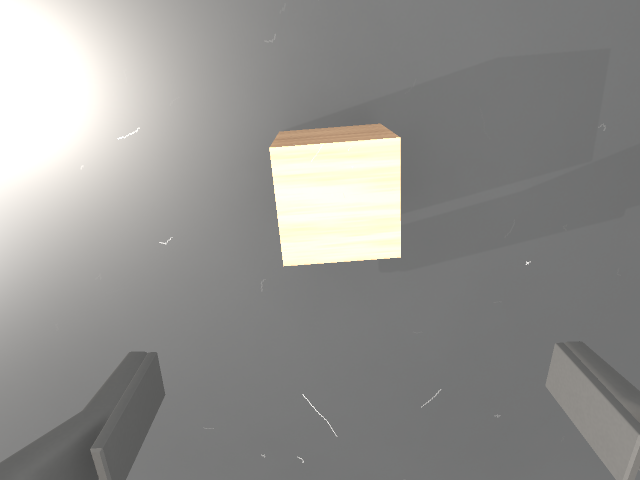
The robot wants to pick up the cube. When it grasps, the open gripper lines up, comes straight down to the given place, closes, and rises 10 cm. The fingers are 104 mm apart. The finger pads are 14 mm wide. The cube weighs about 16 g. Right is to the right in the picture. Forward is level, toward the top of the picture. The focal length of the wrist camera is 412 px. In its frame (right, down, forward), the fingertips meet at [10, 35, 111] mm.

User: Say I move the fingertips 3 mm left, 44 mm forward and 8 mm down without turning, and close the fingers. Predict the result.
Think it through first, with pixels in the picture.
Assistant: Open fingertips: [136, 204] and [558, 196]
Their height above the table: 27 mm
Way in: clear.
The fingers overlap it by 3 mm from their tips.
Width at the pads: 30 mm
Once gripped, the pads press on it head-on.
Weight: about 16 g
Center of mass: [335, 189], 1 mm horizontally from the middle of where it's gripped
The pads can hold that.
Answer: It's held firmly, and lifts cleanly.
